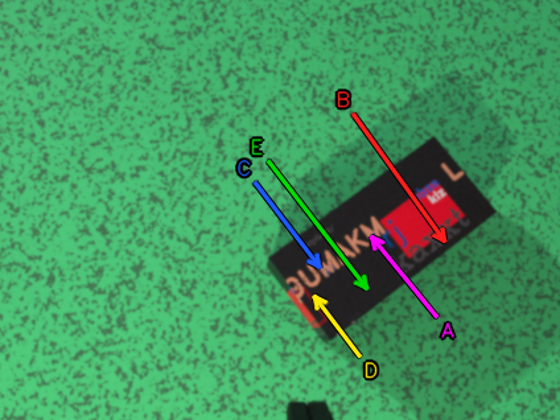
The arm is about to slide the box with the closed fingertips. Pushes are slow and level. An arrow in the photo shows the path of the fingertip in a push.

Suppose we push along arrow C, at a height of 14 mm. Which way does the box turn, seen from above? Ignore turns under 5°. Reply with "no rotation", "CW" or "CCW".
CCW
